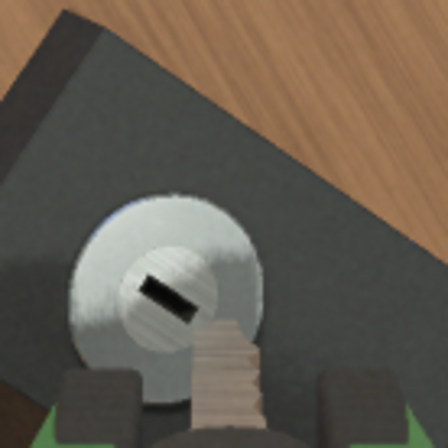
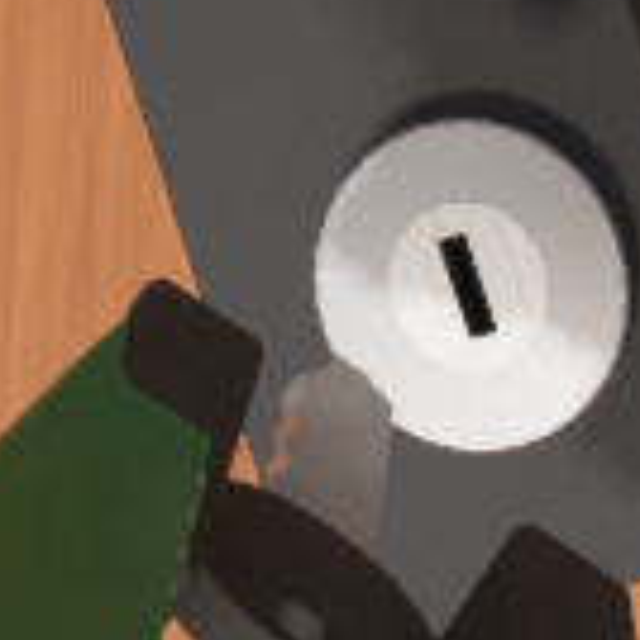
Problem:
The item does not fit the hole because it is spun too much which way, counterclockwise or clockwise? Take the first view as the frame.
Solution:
counterclockwise
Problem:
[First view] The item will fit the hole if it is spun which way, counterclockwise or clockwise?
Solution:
clockwise
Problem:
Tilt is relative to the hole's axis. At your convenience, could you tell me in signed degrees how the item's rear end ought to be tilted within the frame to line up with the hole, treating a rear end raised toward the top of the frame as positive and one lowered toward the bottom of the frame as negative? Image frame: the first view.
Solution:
+6.7°
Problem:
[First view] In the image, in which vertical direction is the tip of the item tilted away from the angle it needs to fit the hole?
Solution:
Up
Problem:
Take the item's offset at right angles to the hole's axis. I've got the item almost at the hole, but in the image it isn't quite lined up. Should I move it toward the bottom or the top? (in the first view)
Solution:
bottom
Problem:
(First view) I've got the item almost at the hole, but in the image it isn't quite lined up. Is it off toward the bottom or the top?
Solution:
top
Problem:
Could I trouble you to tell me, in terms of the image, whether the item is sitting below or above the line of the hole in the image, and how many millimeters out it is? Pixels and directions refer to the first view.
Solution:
Above, 2 mm
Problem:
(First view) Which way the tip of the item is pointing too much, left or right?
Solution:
It points too much to the right.
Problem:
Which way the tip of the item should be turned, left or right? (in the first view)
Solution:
It should be turned to the left.
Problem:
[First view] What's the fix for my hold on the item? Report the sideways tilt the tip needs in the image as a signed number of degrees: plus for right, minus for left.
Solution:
-14.7°
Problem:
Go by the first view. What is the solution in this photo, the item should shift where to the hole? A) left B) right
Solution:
A
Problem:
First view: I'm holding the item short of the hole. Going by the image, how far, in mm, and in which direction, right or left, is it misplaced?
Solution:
2 mm, right
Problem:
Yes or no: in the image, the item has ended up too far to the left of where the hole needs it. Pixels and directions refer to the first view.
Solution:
No
